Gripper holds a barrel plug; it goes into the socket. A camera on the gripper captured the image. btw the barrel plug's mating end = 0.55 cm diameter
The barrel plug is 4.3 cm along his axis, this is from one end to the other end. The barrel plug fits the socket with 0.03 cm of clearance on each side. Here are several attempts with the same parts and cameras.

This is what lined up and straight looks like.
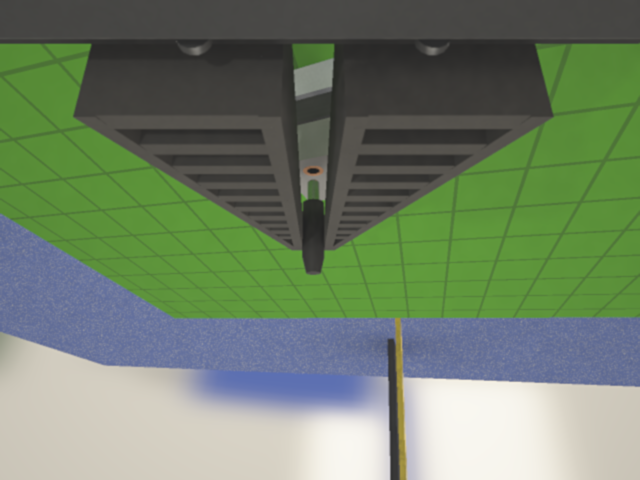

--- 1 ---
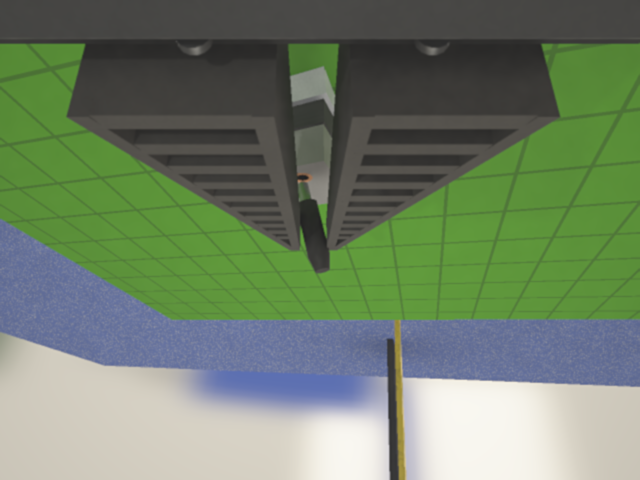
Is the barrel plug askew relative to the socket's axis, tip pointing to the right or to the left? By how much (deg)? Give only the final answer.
12° left
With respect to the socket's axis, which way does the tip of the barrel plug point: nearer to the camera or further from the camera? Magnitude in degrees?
5° further
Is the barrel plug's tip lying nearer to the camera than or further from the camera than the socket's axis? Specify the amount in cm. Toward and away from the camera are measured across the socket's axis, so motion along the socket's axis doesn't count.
0.16 cm nearer
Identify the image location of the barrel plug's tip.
[302, 183]

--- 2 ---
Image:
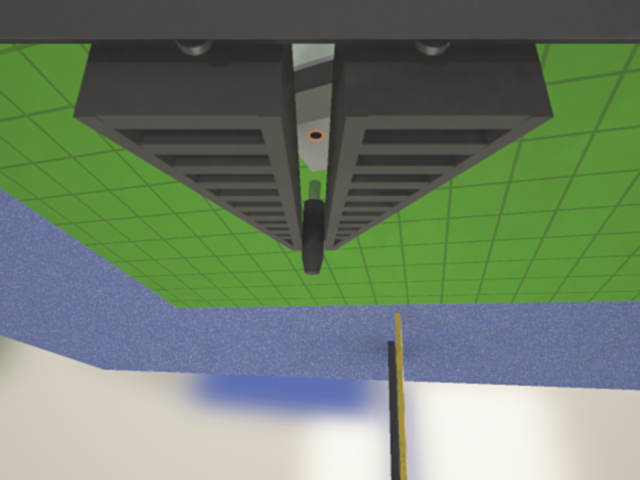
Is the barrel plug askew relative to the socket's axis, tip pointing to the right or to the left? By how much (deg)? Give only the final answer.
2° right
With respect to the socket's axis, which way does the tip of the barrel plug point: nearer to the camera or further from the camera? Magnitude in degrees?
1° nearer
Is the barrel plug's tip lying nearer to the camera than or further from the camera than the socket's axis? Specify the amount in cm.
0.19 cm nearer
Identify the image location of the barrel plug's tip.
[314, 181]

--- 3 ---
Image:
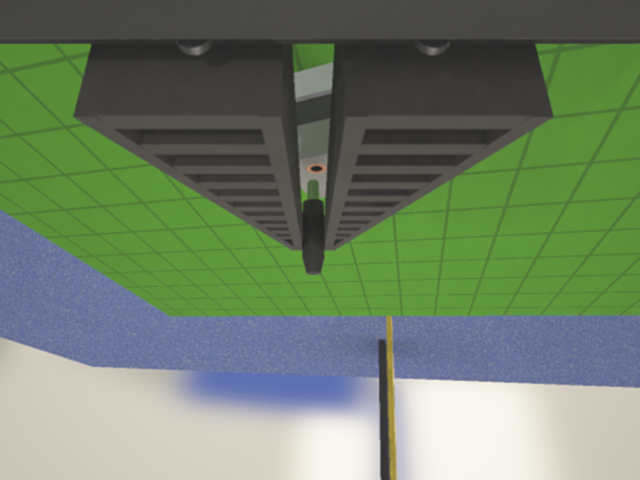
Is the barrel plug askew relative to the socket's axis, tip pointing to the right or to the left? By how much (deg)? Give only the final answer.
0°
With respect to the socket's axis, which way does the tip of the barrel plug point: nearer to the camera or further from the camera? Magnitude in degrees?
0°
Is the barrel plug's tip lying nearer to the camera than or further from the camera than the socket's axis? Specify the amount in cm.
0.61 cm nearer
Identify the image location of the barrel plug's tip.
[313, 181]

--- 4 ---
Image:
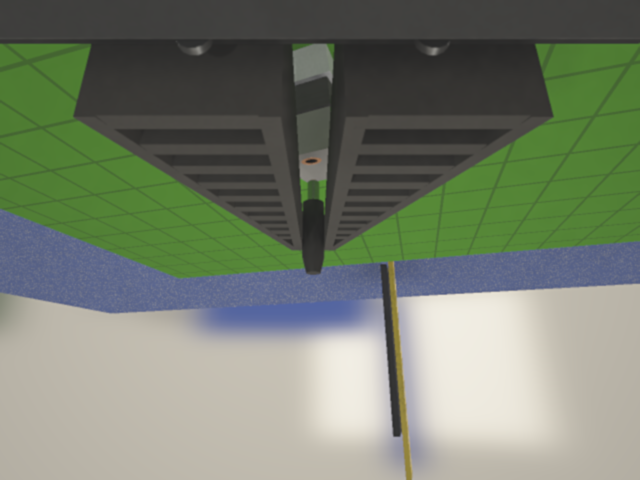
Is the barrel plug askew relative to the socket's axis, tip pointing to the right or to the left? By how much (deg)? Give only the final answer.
5° right
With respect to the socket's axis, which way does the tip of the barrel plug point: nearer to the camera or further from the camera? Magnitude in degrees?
11° further
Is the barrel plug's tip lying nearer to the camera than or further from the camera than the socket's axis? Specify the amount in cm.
0.20 cm nearer
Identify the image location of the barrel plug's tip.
[313, 181]

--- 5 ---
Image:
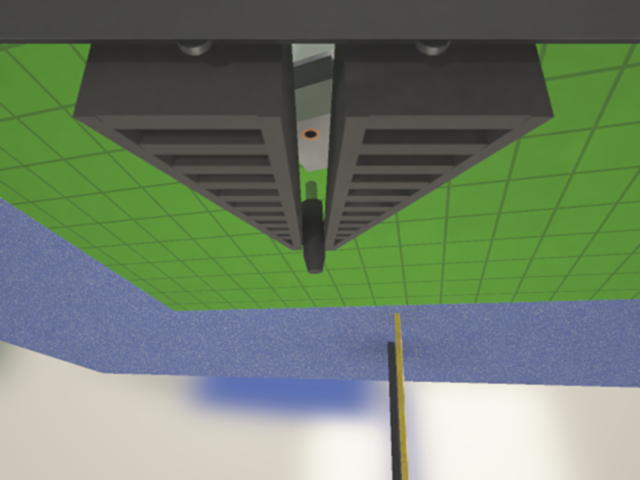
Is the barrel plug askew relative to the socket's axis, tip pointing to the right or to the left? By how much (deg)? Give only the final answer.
2° left
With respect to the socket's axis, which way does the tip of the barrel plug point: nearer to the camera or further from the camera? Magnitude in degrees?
3° further
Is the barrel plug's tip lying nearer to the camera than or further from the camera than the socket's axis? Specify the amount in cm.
0.36 cm further
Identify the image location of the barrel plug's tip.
[310, 182]
